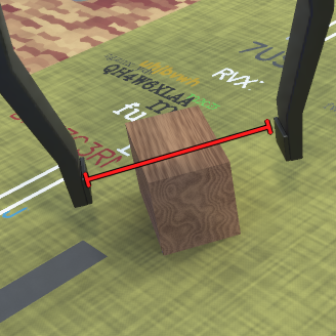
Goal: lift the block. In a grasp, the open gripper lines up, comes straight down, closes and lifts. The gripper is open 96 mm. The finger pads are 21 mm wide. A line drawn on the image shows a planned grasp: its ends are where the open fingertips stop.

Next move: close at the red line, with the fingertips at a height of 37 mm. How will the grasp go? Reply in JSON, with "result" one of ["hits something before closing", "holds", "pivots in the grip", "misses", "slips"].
{"result": "holds"}
